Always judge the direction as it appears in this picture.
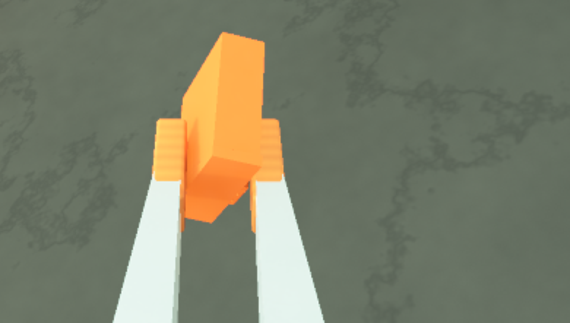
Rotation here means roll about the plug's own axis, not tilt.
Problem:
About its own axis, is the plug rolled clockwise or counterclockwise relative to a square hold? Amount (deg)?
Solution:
Clockwise, 18°
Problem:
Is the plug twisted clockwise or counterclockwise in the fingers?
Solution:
Clockwise
